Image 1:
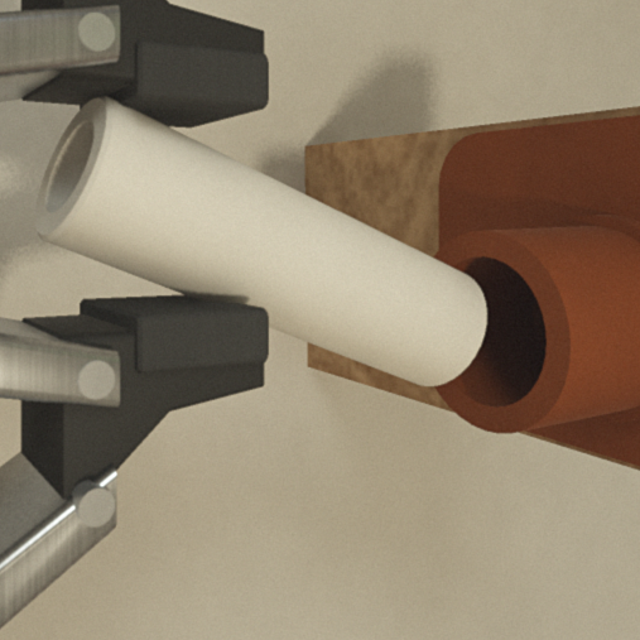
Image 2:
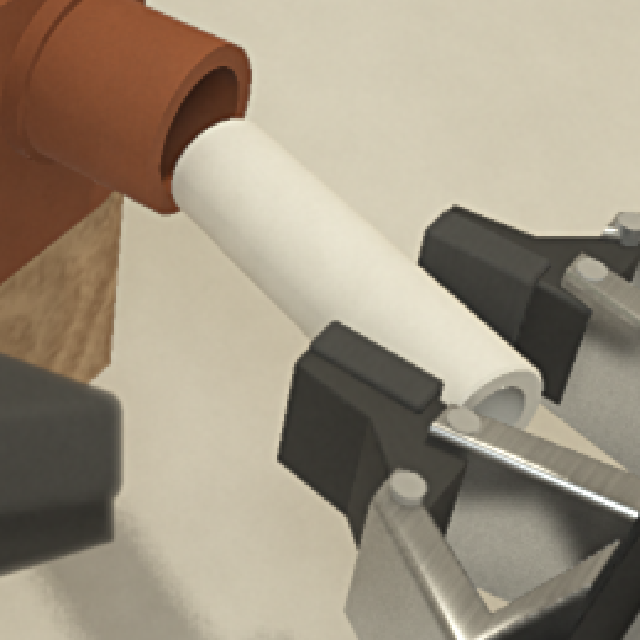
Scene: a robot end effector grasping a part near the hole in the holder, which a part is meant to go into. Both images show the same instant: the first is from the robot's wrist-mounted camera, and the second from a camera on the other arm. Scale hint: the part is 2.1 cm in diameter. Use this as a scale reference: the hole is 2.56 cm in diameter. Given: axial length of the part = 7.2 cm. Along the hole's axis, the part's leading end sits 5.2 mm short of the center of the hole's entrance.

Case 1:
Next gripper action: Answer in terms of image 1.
Swing the part's back end 22° toward the bottom of the picture and 7° further from the camera, pivoting on its tip. Move the part 1.6 mm toward the bottom of the picture and 5.7 mm nearer to the camera. Then push it straight in.
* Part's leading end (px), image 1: (436, 327)
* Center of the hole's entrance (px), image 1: (484, 331)
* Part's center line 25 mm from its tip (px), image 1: (330, 280)
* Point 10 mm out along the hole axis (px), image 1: (440, 336)
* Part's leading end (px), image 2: (220, 168)
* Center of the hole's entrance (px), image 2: (200, 130)
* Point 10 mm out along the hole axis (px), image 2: (246, 152)
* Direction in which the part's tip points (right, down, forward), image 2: [-0.46, -0.49, 0.74]
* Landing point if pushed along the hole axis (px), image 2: (196, 156)
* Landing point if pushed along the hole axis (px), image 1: (459, 324)

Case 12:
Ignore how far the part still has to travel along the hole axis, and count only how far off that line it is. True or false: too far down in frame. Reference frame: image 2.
True
